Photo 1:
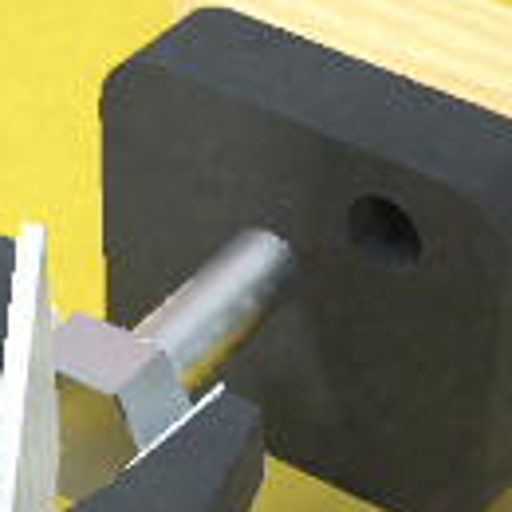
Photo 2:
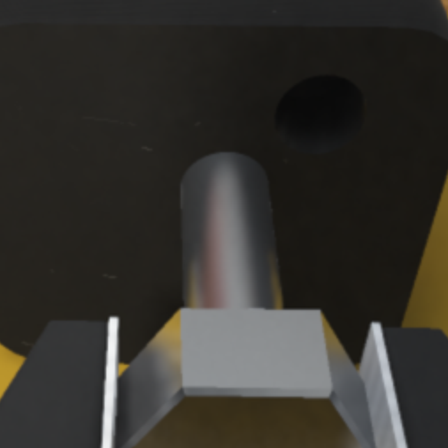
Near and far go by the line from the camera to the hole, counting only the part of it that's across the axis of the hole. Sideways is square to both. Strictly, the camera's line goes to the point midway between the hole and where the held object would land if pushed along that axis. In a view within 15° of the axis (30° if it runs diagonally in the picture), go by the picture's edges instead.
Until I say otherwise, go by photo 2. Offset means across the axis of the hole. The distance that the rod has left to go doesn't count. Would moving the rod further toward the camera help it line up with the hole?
Yes
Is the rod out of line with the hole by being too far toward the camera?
No
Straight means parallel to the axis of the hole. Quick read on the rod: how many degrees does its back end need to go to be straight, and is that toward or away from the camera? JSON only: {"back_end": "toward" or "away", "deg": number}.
{"back_end": "toward", "deg": 2}
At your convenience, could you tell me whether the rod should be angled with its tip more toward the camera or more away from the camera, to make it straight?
Away
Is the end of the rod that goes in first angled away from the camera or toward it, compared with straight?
toward
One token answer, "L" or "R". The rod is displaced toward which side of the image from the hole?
L
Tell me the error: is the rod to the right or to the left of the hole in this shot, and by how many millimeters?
To the left, 12 millimeters
